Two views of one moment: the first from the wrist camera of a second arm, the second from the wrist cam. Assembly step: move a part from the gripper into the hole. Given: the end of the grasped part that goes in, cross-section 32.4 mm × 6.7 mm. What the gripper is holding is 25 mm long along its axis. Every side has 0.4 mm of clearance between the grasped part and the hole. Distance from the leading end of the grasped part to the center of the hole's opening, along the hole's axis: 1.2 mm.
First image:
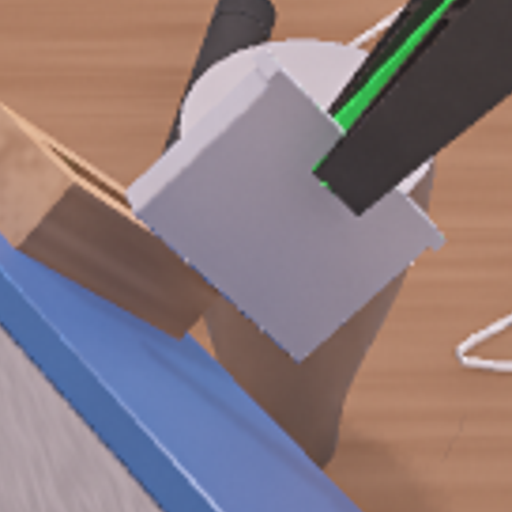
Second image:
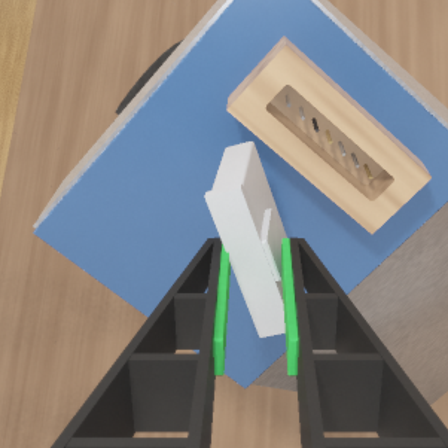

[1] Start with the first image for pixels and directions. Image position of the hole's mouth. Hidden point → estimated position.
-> (116, 195)
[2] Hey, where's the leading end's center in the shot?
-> (213, 280)
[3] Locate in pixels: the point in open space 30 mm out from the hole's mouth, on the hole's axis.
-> (265, 23)
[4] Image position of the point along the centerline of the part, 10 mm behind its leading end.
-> (271, 227)
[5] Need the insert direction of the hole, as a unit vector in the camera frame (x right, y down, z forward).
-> [-0.66, 0.74, 0.13]
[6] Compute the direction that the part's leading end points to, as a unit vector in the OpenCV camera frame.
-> [-0.72, 0.66, 0.21]
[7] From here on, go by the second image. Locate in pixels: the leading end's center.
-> (261, 207)
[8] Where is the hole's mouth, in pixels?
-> (331, 144)
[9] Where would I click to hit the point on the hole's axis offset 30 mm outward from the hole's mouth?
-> (347, 197)
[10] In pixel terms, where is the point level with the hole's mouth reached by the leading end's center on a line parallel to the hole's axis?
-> (261, 205)
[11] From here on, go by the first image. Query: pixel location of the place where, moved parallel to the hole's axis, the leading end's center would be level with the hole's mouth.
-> (207, 287)
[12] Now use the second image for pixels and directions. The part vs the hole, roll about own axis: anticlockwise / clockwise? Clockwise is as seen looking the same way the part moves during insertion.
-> clockwise
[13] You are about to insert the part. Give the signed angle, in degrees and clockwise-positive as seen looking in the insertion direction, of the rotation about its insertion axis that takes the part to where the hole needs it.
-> -30.3°
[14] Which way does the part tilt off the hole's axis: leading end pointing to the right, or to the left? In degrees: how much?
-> 6.1° right
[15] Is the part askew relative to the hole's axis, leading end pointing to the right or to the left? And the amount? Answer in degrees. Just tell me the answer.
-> 6.1° right
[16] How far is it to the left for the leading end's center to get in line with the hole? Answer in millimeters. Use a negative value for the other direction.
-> -17.4
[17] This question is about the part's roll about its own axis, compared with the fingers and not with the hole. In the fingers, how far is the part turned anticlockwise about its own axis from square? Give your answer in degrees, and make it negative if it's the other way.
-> 18.0
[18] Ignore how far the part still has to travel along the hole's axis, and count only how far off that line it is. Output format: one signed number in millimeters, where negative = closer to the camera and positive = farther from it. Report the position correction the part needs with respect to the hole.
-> -11.9
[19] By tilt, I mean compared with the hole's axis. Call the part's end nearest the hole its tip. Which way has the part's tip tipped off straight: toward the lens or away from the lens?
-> Toward the lens, by 3.8°.
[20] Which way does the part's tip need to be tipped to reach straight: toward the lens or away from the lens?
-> Away from the lens, by 3.8°.
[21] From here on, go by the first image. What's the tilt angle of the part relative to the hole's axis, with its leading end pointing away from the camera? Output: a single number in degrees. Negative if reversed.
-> 4.6
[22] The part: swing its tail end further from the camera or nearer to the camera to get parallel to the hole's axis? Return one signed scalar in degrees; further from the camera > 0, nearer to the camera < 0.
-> 4.6
